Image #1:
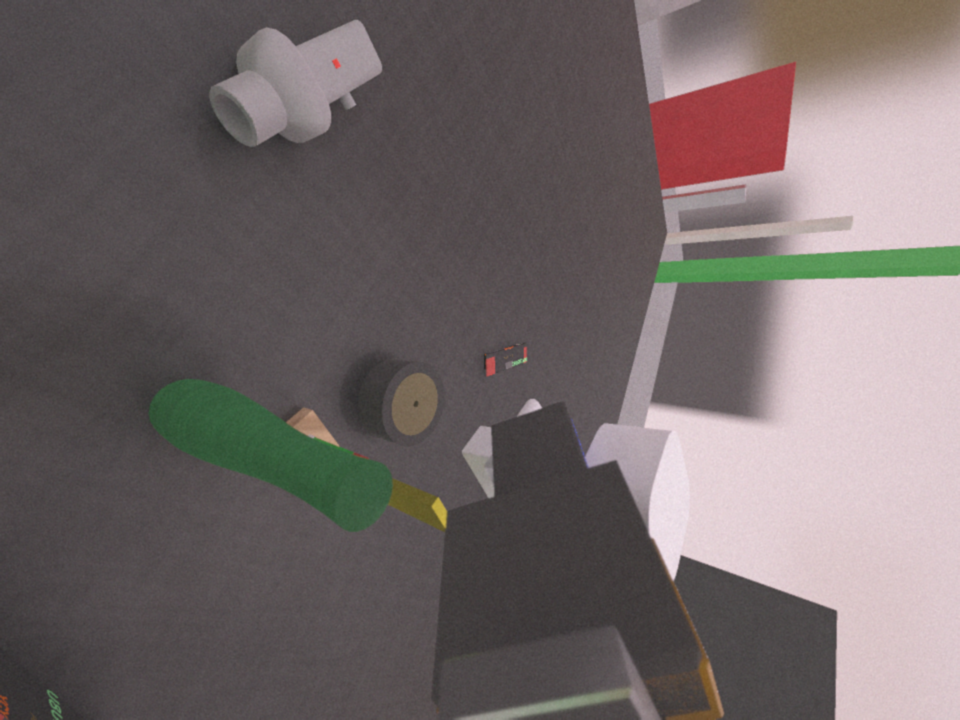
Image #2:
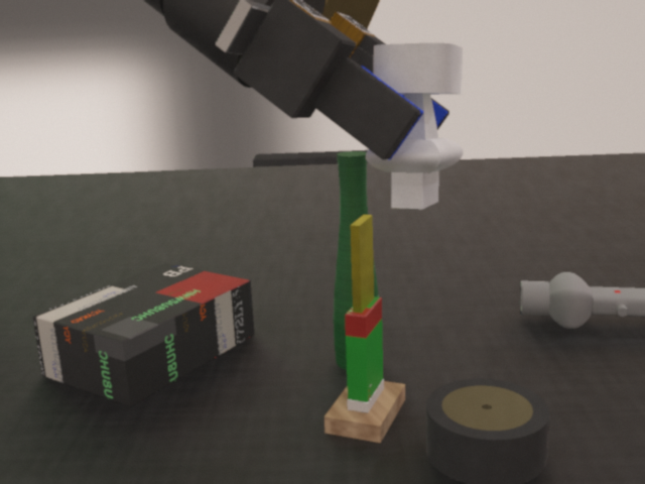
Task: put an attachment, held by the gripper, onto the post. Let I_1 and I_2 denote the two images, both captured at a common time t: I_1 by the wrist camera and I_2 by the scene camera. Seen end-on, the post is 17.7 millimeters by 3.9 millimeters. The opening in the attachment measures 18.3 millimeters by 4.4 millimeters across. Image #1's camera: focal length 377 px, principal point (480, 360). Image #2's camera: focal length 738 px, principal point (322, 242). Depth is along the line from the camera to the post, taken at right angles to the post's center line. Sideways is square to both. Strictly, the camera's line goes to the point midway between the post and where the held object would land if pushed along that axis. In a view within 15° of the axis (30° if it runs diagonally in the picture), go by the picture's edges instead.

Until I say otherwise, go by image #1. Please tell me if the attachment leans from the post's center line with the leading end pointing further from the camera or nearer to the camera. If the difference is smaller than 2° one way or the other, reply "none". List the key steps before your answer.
If it were straight, the attachment would be seen about 58° from end-on
It's seen about 52° from end-on
Its tail end leans 58 - 52 = 6° nearer to the camera, so its leading end points further from the camera
=> Further

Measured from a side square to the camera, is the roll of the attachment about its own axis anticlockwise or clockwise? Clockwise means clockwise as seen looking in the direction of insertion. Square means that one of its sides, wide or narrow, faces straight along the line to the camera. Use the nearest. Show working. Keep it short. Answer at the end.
Across its leading end, its midline runs from (476, 477) to (494, 450)
Square to the camera, that would run from (481, 481) to (489, 445)
So it's rolled about 34° clockwise
=> Clockwise

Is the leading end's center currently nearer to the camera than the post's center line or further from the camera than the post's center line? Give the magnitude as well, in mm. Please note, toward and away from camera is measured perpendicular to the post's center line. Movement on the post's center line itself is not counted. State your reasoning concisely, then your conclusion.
Image #1: leading end at (485, 463), post at (443, 516)
Image #2: leading end at (415, 205), post at (361, 220)
Let g be the gap along the axis, d the offset away from image #1's camera, and s the offset downward in image #1
s ≈ -22.3 mm
In image #1 it looks 6.8 mm out along the axis: 0.82 g + 0.57 d + 0.05 s = 6.8
In image #2 it looks 5.7 mm out along the axis: 0.96 g - 0.26 d - 0.03 s = 5.7
Solving: g = 6.5 mm, d = 4.6 mm
=> Further, 4.6 mm
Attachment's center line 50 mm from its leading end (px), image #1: (618, 494)
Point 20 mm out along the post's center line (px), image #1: (489, 537)
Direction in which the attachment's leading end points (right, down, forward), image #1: [-0.76, 0.00, 0.65]
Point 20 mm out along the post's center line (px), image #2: (360, 174)
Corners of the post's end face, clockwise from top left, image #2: (350, 225), (363, 214), (372, 215), (359, 225)
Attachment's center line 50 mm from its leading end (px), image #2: (418, 83)
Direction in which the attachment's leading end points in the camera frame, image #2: [0.00, 0.98, 0.17]
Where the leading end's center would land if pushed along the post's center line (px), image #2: (415, 219)
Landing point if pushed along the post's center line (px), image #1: (471, 459)
